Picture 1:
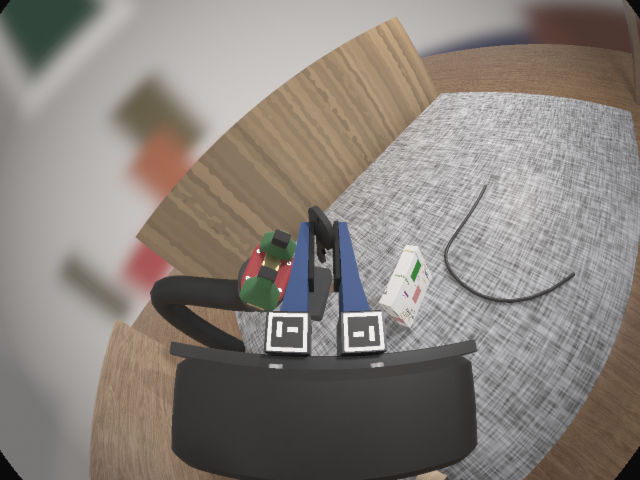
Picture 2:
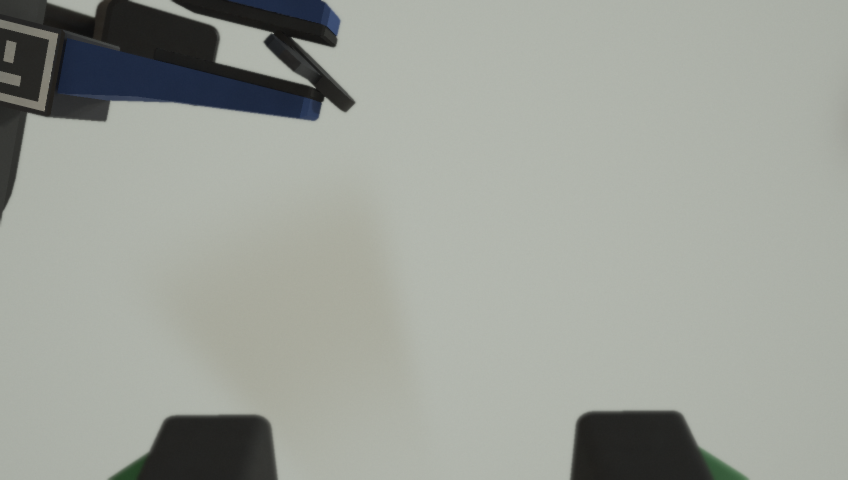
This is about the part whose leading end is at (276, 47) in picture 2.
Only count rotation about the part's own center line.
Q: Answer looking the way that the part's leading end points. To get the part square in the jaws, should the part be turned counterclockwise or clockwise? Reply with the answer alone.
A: Clockwise
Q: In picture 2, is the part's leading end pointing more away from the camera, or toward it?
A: Toward
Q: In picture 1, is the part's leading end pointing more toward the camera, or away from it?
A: Away
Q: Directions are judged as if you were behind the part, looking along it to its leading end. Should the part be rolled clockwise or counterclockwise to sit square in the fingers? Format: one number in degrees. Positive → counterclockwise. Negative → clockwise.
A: -30.9
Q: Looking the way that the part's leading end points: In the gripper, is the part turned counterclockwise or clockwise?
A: Counterclockwise
